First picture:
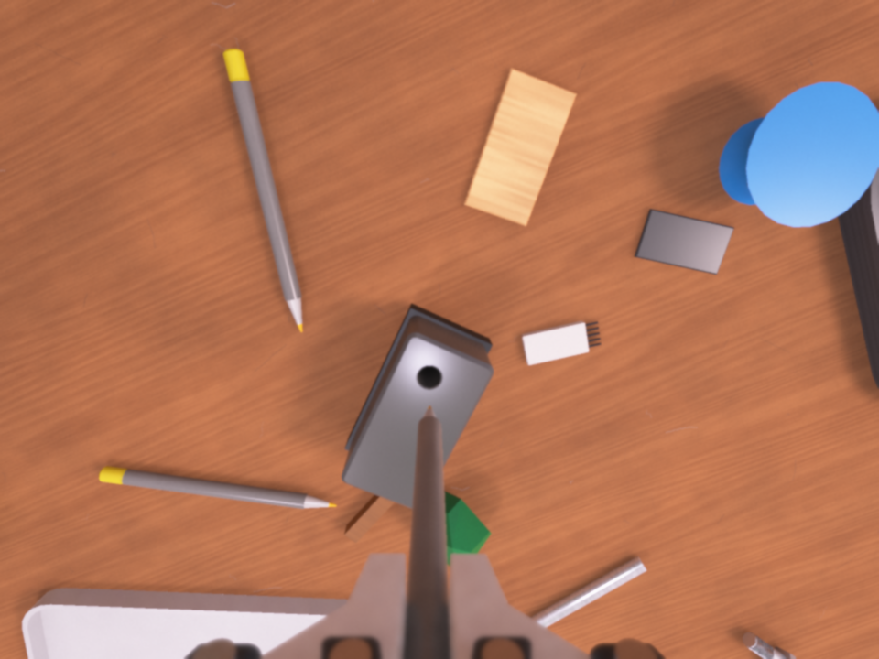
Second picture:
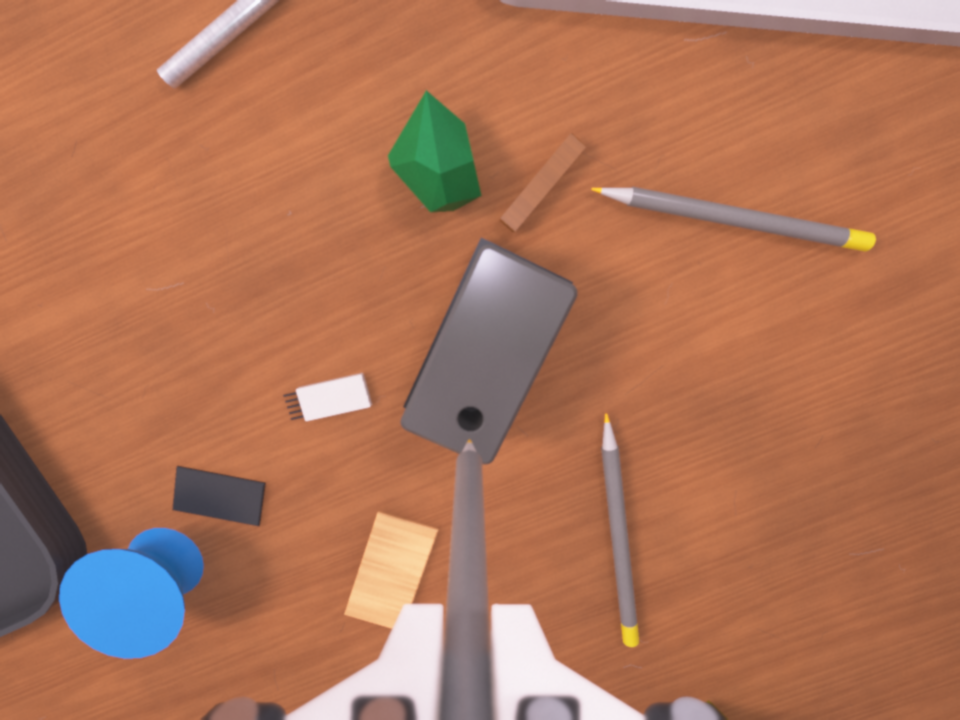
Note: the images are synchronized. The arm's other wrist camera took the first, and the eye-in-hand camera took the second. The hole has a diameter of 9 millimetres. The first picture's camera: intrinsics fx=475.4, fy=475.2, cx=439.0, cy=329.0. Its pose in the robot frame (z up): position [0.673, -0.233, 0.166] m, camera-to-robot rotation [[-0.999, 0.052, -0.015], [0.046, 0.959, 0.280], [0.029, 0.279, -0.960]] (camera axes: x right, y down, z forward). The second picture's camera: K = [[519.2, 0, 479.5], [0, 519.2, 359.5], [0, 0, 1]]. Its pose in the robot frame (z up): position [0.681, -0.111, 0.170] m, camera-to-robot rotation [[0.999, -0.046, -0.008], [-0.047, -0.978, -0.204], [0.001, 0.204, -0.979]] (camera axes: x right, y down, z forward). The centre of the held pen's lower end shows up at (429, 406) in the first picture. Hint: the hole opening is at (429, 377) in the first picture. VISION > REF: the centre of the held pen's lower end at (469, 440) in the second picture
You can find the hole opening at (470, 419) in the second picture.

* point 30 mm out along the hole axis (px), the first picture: (430, 413)
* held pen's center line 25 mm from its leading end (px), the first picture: (429, 442)
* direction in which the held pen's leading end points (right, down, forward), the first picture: [-0.01, -0.24, 0.97]
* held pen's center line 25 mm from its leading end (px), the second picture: (469, 479)
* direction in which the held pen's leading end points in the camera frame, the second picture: [-0.01, -0.24, 0.97]
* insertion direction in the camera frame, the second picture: [0.00, -0.20, 0.98]
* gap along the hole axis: 22.9 mm
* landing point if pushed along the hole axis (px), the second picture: (470, 416)
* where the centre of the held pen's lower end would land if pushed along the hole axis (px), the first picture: (429, 380)
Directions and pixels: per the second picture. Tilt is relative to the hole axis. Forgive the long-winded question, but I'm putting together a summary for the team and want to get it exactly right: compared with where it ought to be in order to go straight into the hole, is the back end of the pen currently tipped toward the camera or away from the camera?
Away
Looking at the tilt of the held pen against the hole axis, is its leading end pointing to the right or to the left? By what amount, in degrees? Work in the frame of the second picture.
1 degree left
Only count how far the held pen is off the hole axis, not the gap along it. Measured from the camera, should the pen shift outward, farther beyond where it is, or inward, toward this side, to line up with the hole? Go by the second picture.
Outward
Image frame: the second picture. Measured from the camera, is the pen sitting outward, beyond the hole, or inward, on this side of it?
Inward
